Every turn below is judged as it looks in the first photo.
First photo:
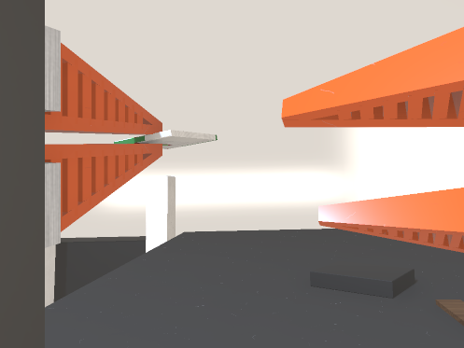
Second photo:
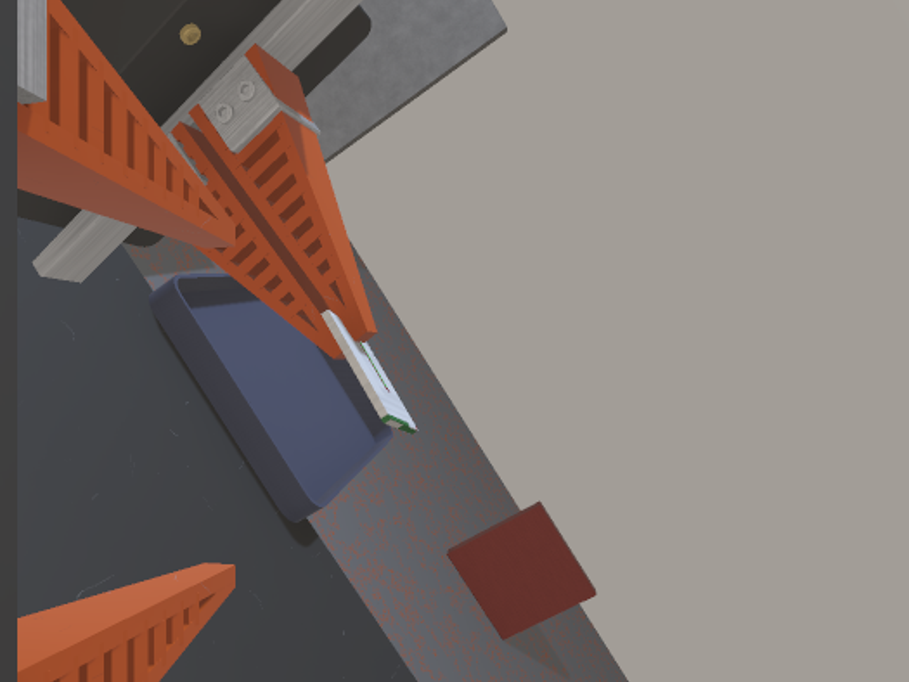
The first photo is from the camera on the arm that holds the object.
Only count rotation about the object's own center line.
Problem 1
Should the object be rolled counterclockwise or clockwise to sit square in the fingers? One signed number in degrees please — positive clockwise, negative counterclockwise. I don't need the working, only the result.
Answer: 9
